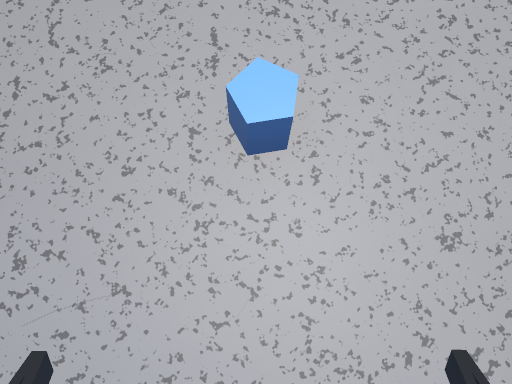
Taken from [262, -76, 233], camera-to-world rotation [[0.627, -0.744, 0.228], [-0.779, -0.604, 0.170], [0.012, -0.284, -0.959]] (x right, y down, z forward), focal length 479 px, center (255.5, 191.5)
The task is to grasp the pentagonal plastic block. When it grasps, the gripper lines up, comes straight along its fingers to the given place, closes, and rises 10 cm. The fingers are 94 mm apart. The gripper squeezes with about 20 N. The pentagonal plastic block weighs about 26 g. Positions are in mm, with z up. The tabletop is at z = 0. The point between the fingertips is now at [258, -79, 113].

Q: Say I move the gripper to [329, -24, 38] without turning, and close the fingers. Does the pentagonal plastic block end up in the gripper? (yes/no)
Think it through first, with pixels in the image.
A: Open fingertips: [146, 134] and [360, 134]
Their height above the table: 38 mm
Way in: clear.
Between the pads: nothing. They close 3 mm short of it.
Answer: no
